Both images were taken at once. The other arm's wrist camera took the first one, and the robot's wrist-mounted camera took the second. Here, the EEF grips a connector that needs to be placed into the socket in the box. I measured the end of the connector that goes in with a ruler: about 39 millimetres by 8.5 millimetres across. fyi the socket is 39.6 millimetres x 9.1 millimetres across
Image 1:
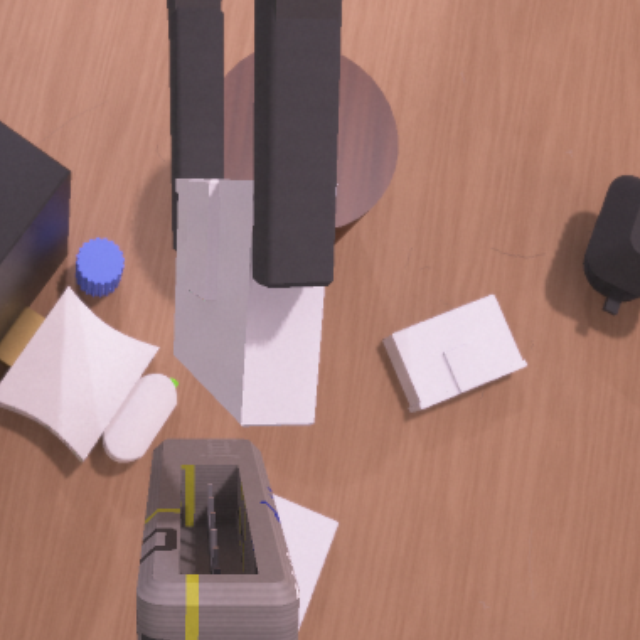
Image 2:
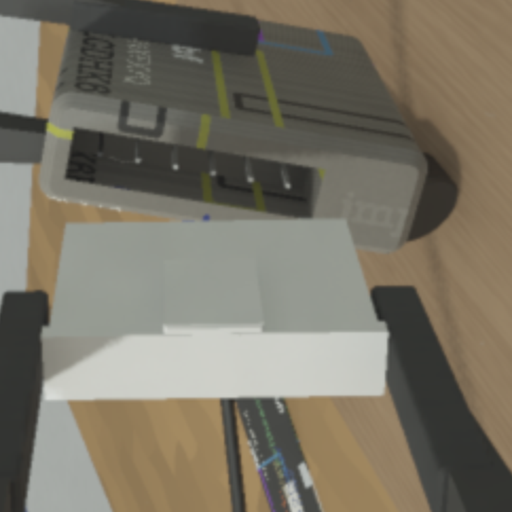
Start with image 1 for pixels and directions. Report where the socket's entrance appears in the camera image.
[213, 510]
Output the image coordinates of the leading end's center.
[232, 385]
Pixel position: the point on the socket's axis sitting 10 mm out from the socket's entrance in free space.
[214, 440]
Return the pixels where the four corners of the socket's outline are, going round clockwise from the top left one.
[180, 464], [238, 465], [258, 574], [179, 574]
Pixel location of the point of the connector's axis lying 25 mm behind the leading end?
[242, 191]
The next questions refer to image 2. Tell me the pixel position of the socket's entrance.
[194, 174]
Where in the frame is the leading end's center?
[205, 246]
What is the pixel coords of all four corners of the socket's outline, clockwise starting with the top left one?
[73, 126], [325, 169], [312, 220], [64, 179]
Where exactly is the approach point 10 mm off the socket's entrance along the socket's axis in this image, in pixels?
[197, 205]
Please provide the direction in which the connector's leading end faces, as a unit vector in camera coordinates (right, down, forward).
[0.00, -0.34, 0.94]
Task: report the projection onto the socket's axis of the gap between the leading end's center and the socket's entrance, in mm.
17.2 mm
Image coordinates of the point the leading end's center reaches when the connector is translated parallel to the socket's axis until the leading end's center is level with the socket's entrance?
[200, 189]
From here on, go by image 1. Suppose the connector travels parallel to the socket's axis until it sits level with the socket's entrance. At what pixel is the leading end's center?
[230, 507]
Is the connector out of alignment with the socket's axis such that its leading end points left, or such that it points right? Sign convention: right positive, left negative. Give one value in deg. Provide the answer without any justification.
-2
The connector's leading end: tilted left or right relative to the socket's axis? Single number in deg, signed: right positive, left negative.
-2
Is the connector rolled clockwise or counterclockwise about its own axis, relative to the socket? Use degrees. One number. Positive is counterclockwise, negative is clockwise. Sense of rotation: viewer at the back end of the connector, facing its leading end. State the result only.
+12
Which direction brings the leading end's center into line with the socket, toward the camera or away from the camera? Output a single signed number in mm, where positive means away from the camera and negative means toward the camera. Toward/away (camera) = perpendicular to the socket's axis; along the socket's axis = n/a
-1.5
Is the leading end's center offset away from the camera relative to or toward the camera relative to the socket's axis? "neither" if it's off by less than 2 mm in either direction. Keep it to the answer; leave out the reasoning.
neither
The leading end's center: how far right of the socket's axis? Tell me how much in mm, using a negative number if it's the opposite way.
+2.3
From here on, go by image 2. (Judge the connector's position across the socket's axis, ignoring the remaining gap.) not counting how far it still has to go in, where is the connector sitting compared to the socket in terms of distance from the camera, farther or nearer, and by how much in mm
farther, 2.6 mm
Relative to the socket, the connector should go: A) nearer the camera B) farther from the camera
A
